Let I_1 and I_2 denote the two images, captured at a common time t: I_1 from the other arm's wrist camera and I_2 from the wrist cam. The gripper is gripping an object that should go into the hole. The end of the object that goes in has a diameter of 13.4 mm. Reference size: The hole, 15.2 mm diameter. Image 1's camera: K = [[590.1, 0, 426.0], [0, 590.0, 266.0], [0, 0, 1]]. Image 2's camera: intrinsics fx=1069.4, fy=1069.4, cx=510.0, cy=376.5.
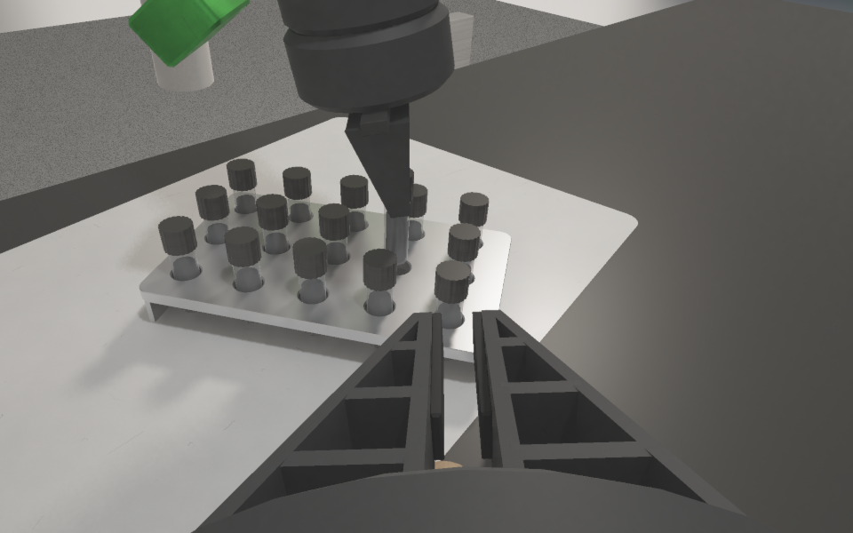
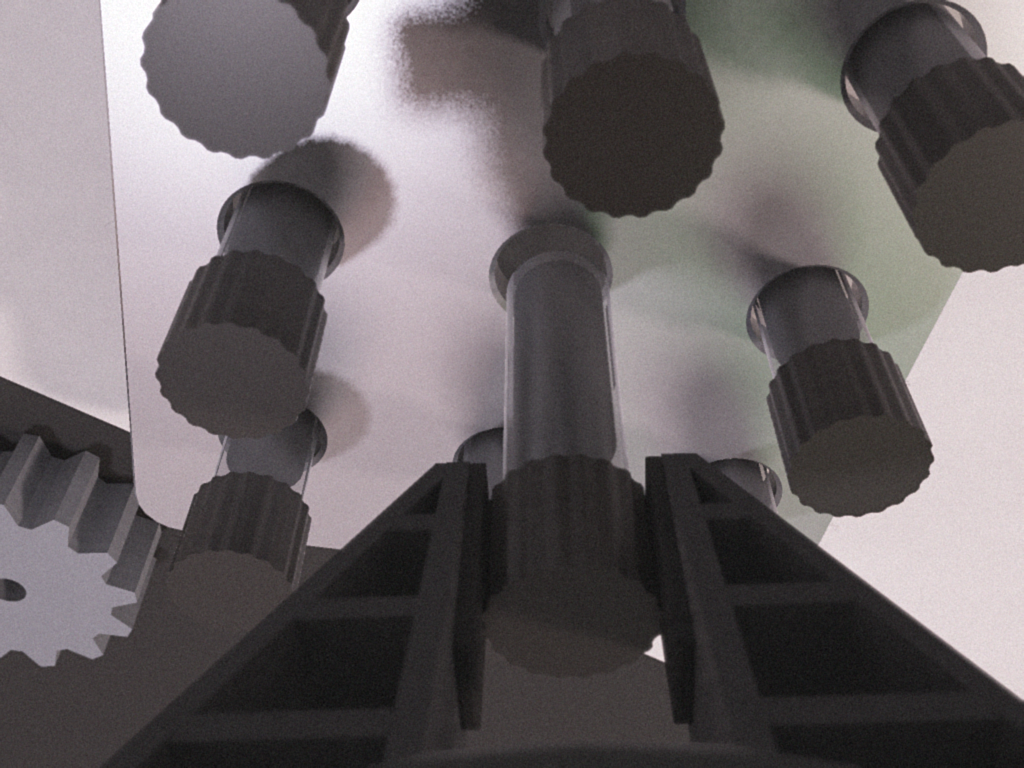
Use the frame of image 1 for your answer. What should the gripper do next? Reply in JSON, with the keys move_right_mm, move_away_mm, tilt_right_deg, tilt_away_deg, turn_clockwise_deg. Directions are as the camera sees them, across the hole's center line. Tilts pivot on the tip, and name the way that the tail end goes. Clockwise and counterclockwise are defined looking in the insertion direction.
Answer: {"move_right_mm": 0.9, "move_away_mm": -0.9, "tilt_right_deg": 0, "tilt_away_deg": 0, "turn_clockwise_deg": 0}
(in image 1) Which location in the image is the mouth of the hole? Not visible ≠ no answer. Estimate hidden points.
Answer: (397,266)
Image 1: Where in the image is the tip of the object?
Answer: (395,259)
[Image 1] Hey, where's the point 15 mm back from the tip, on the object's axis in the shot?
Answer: (396,236)
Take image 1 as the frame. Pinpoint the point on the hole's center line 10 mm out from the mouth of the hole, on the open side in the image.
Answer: (397,251)
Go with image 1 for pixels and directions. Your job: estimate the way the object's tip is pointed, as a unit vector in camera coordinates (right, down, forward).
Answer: [-0.05, 0.81, 0.58]
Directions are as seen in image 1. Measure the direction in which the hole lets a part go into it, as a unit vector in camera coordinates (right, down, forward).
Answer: [-0.05, 0.81, 0.58]
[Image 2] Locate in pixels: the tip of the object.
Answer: (557,289)
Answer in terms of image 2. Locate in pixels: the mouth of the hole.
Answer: (550,277)
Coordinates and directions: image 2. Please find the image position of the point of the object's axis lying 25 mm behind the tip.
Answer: (563,416)
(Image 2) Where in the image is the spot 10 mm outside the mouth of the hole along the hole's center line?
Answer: (552,321)
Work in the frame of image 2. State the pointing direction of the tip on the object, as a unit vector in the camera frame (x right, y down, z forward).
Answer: [0.01, -0.63, 0.77]
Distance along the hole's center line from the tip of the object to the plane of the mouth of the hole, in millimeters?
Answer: 4 mm
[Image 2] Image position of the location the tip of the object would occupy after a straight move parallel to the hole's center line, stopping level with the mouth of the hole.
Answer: (557,271)
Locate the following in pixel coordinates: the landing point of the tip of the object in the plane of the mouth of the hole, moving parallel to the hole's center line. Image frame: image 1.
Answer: (395,265)
